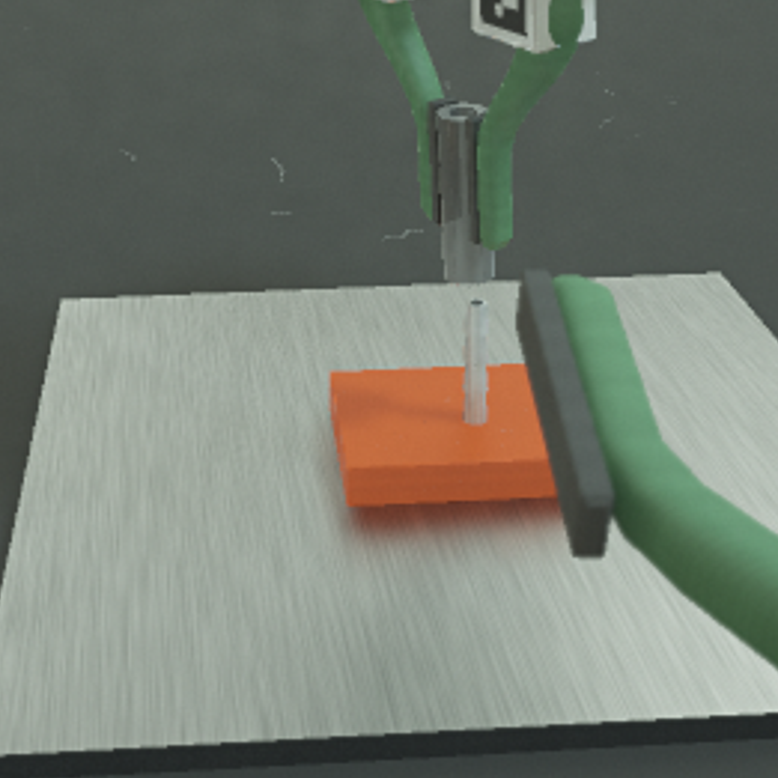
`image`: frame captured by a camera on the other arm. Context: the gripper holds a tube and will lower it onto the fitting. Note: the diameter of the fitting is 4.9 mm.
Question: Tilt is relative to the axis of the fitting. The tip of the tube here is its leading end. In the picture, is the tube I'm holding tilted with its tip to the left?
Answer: No
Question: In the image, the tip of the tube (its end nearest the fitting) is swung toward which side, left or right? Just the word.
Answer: right
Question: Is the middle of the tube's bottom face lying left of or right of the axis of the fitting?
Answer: Left
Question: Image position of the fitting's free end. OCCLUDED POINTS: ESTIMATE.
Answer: (476, 302)
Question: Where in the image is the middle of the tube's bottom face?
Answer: (469, 276)
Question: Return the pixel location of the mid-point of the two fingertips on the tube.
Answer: (466, 230)
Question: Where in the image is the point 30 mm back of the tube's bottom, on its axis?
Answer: (463, 125)
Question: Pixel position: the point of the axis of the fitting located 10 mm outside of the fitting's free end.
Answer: (477, 252)
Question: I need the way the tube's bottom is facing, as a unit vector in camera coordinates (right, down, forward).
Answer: [0.07, 0.95, 0.29]
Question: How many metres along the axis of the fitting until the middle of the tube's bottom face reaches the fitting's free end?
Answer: 0.005 m
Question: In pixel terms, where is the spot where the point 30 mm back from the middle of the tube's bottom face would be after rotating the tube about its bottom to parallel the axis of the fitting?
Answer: (471, 123)
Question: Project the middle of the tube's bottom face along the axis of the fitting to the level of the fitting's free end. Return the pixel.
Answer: (469, 299)
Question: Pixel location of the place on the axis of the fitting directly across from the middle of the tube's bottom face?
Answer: (476, 279)
